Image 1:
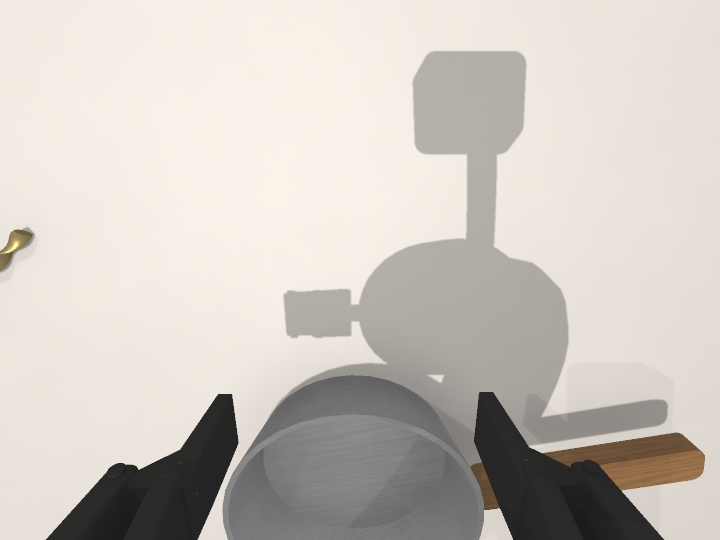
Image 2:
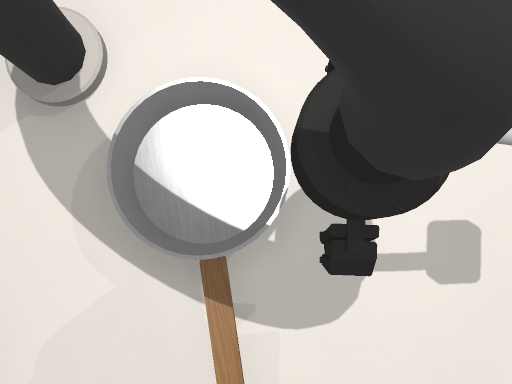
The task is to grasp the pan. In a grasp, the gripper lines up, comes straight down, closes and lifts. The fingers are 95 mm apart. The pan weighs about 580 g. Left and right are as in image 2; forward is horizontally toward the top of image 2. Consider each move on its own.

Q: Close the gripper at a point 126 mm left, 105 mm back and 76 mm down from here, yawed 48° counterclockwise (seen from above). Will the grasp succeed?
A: No.

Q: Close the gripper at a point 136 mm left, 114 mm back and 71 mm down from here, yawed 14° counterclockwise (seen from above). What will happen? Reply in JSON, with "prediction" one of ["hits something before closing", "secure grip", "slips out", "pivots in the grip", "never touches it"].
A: {"prediction": "hits something before closing"}

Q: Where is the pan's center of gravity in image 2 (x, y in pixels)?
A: (203, 181)
